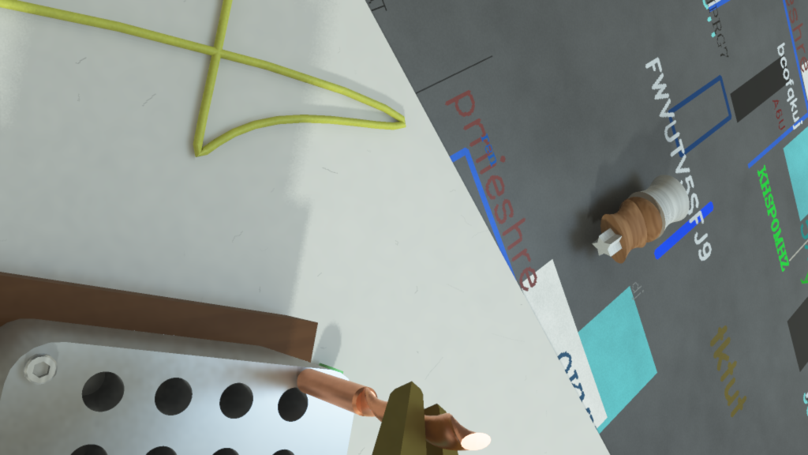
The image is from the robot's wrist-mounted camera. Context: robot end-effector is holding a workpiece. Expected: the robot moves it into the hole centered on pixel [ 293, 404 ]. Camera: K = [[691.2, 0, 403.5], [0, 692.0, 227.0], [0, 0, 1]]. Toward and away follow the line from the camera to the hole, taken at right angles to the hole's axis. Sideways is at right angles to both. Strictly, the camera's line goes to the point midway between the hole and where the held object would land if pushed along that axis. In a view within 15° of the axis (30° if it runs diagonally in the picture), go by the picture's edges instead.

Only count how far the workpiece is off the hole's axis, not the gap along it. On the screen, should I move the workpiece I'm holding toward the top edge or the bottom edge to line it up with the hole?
bottom
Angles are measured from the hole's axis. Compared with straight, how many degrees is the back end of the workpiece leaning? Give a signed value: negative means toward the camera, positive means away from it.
-5°
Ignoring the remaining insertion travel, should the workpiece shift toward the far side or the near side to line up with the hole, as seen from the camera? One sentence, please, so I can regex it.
It should shift toward the near side.
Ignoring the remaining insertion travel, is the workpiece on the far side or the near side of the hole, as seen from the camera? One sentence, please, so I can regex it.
It is on the far side.
